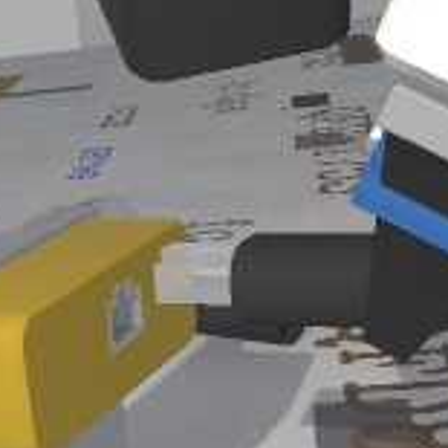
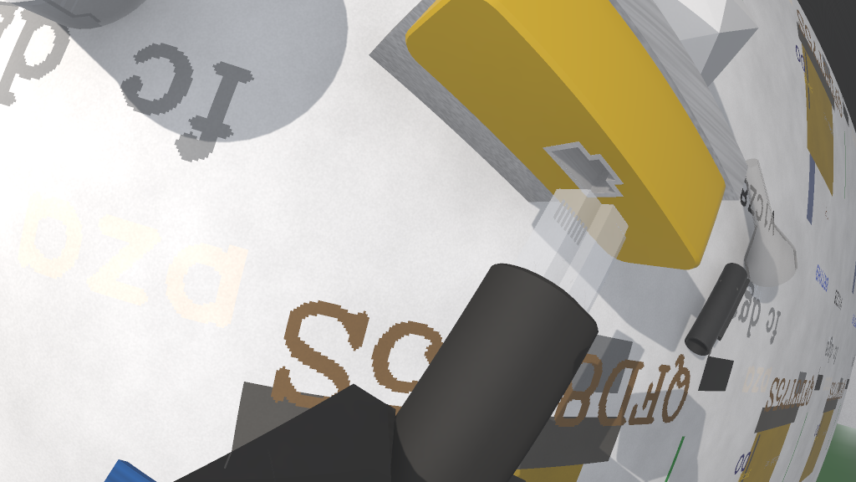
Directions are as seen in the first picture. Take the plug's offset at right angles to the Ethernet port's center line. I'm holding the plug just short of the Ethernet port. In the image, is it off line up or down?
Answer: up
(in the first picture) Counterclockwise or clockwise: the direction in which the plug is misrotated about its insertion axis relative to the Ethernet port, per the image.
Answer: clockwise
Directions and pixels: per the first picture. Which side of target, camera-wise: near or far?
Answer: Near.
